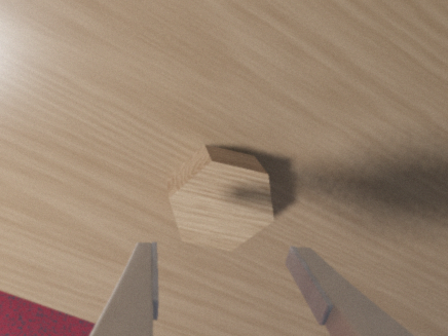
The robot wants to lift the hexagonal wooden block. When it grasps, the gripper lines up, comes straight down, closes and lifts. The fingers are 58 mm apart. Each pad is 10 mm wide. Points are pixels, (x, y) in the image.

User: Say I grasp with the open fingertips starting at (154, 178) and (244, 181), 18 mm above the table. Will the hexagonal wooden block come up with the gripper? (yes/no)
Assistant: no
